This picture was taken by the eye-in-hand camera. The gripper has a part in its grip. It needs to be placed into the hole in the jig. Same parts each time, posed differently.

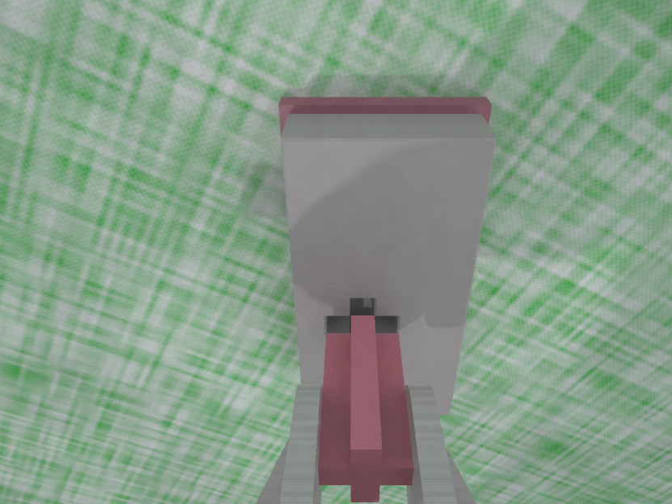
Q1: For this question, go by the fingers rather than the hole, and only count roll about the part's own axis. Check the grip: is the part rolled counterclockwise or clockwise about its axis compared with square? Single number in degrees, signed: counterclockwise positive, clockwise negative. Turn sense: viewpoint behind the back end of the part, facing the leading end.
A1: 0
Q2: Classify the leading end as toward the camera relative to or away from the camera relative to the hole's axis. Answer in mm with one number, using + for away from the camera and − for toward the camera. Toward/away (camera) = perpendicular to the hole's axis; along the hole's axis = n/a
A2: 0.0
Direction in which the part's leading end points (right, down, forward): [0.00, -0.53, 0.85]
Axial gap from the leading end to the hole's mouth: 5.3 mm

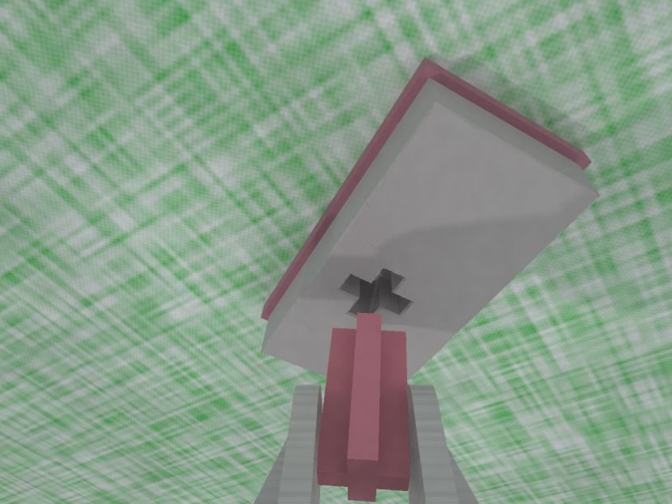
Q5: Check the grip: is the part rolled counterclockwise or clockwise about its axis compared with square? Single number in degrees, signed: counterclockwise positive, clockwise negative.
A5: 0
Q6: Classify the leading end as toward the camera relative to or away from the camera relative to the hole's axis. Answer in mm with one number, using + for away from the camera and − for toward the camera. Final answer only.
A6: 3.0
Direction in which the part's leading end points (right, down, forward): [0.07, -0.61, 0.79]
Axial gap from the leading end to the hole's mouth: 10.8 mm

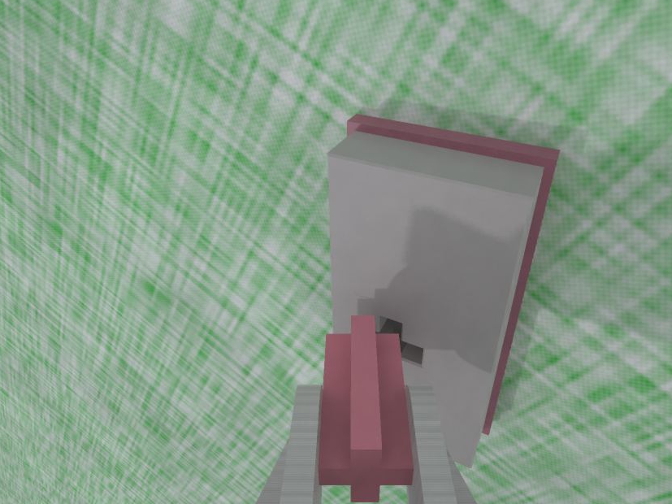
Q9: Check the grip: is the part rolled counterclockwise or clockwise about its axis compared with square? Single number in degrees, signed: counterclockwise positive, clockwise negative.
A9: 0
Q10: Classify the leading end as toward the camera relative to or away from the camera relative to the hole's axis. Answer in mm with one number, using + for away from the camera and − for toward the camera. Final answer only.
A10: -4.3
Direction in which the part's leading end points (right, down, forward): [0.00, -0.53, 0.85]
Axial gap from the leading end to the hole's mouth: 6.8 mm

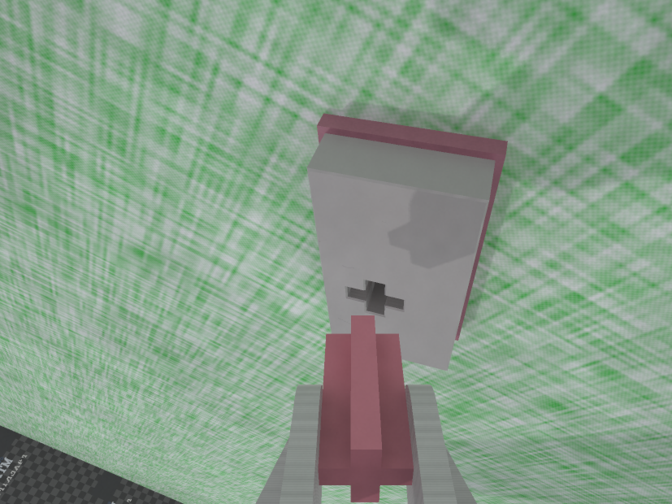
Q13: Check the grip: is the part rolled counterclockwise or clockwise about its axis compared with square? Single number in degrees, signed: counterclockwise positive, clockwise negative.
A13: 0
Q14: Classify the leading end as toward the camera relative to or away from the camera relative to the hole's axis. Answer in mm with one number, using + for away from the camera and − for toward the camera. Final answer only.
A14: -21.0
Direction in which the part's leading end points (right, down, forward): [0.00, -0.53, 0.85]
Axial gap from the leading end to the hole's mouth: 24.8 mm

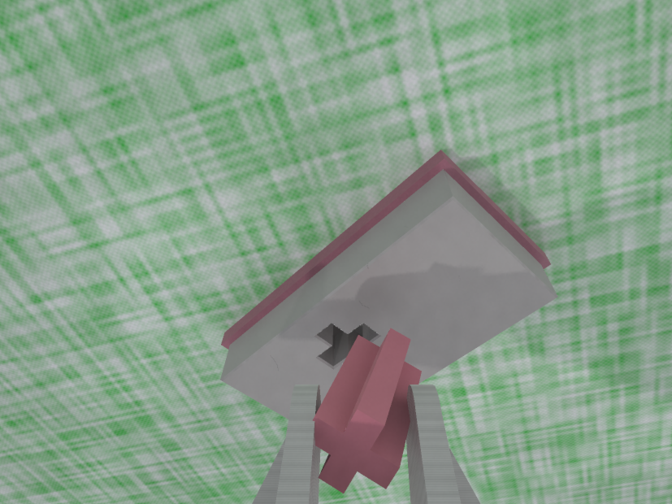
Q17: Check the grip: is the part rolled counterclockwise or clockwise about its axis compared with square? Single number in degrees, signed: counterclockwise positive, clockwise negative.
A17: -25
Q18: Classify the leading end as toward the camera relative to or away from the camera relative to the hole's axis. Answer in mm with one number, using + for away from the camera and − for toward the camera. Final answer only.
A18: -8.2
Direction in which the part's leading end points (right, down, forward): [0.26, -0.20, 0.95]
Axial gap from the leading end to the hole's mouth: 12.5 mm

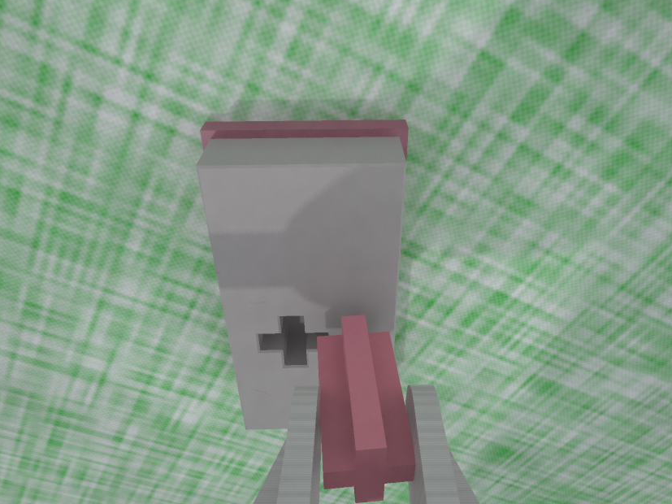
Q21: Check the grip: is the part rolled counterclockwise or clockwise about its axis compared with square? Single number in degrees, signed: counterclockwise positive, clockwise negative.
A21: 0
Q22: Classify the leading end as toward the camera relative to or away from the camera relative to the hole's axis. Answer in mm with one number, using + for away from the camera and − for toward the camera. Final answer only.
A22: -6.4
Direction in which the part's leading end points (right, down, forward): [-0.09, -0.53, 0.85]
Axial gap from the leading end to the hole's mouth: 5.4 mm
